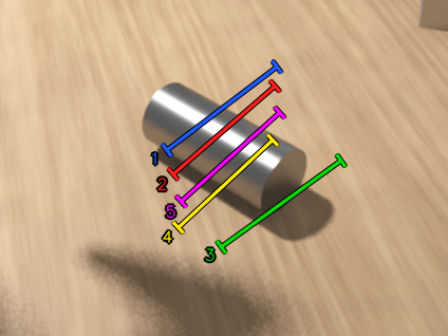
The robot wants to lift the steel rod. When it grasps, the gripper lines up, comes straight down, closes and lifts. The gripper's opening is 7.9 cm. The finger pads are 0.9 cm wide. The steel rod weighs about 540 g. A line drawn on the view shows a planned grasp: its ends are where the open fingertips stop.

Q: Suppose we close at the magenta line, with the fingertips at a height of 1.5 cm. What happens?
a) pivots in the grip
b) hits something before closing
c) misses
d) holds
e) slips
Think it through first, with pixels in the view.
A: Open fingertips: (181, 201) and (279, 112)
Way in: clear.
The fingers overlap it by 1.9 cm from their tips.
Width at the pads: 3.3 cm
Once gripped, the pads press on it about 5° from head-on.
Weight: about 540 g
Center of mass: (222, 145), 0.7 cm horizontally from the middle of where it's gripped
The pads can hold that.
Answer: d
